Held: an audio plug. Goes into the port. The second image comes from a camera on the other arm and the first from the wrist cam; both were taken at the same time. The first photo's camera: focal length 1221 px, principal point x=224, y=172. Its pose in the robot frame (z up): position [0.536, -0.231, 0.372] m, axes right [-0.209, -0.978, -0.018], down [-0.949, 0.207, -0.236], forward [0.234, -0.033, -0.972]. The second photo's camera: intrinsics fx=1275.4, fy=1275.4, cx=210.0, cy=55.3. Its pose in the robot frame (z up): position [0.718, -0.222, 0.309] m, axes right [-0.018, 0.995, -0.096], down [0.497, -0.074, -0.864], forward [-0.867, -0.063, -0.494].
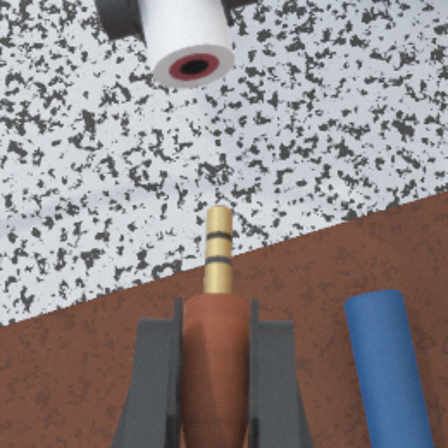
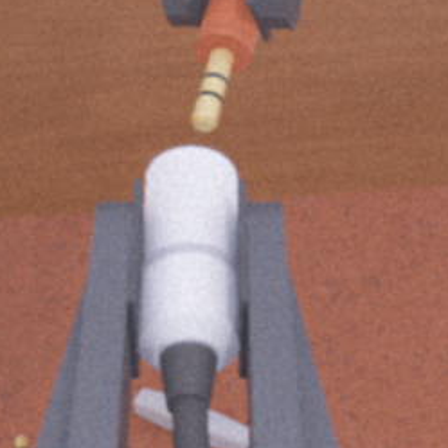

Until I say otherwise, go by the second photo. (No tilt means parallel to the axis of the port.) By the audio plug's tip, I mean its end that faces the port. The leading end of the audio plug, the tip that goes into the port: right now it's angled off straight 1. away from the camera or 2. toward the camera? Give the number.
1
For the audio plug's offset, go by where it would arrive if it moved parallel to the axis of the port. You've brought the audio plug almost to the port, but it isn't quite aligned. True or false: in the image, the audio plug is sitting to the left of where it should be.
False
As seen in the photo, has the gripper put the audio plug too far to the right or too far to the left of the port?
It has put it too far to the right.
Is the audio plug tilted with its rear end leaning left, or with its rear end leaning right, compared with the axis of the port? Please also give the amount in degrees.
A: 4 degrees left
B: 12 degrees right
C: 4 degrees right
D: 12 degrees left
B
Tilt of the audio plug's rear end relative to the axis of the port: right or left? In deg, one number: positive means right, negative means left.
12
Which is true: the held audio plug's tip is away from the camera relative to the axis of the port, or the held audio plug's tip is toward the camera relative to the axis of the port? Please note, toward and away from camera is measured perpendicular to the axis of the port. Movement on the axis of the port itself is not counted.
Away
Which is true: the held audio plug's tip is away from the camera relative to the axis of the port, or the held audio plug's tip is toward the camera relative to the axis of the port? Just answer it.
Away
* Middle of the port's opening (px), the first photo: x=194, y=67
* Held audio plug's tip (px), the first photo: x=219, y=209
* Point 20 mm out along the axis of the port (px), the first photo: x=224, y=201
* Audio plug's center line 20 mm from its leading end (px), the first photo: x=216, y=350
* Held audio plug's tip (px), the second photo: x=202, y=126
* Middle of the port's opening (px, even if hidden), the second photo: x=191, y=179
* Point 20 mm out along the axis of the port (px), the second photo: x=193, y=73
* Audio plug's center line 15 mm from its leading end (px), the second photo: x=224, y=48
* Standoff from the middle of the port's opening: 17.7 mm
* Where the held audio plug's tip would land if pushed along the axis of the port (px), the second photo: x=202, y=221
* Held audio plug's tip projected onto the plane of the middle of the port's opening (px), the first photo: x=194, y=95
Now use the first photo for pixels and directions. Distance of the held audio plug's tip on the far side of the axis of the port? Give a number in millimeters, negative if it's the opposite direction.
7.7
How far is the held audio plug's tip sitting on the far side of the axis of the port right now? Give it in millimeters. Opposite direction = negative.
7.7
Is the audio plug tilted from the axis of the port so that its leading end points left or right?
Right
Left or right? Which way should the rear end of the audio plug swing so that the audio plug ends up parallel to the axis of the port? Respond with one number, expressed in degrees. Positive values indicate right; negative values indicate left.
12
